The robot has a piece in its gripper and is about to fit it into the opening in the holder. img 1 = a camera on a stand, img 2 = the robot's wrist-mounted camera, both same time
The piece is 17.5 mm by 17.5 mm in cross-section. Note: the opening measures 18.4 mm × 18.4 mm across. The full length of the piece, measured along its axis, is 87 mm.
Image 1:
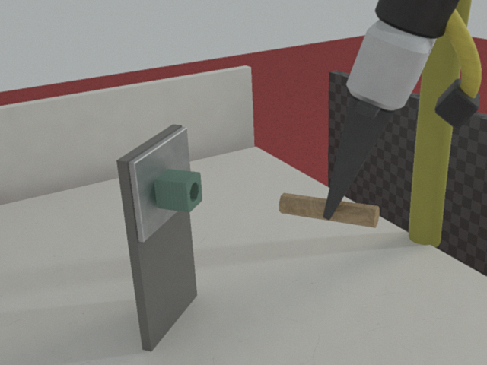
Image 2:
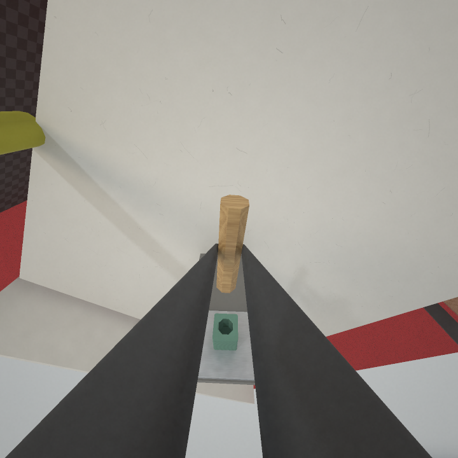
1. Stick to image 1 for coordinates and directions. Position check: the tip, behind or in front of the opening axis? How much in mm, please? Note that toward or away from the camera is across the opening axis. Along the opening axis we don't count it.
0 mm
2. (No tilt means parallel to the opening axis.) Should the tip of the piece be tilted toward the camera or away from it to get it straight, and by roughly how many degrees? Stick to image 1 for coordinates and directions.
Toward the camera, 3°
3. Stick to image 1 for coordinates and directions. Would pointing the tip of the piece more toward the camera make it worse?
No
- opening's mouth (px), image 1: (194, 192)
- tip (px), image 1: (282, 202)
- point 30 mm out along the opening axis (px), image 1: (223, 195)
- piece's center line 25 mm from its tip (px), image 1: (308, 206)
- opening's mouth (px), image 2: (225, 326)
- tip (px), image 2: (226, 284)
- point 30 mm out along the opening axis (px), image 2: (225, 314)
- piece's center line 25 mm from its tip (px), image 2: (227, 266)
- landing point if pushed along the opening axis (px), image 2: (225, 326)
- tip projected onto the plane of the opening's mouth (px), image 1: (194, 192)
